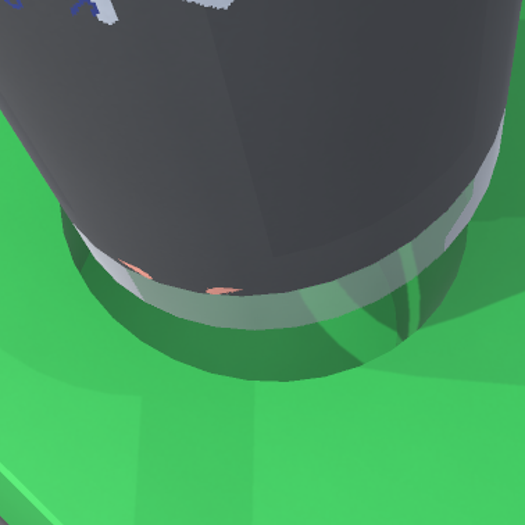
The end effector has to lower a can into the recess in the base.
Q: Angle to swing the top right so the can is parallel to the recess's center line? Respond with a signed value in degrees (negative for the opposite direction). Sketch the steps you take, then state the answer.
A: Lower end at [271, 138]
20 mm back along its center line: [252, 53]
If it were straight, that would be at [293, 45]
The difference has a component of 37.7 px left
At about 7.51 px/mm, that's 37.7 / 7.51 = 5.0 mm
Its top leans asin(5.0 / 20) = 14° that way, so its lower end points right
=> 14

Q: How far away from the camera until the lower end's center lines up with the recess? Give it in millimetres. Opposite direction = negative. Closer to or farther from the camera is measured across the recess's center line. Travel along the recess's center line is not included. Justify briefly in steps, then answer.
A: Lower end at [271, 138], recess at [263, 194]
Gap along the axis ≈ 12.3 mm
Pushed straight in, it lands at [261, 184]
Its miss has a component of 9.2 px away from the camera
Scale that way ≈ 5.15 px/mm
Offset = 9.2 / 5.15 = 1.8 mm
=> -1.8

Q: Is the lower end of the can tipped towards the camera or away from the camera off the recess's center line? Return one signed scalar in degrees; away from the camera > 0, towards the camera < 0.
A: 6
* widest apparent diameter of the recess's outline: 409 px
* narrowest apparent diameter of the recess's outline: 342 px
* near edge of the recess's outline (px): [220, 375]
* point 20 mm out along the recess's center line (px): [281, 116]
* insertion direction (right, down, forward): [0.00, 0.39, 0.92]
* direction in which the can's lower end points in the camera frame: [0.27, 0.35, 0.90]
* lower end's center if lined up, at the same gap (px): [274, 148]
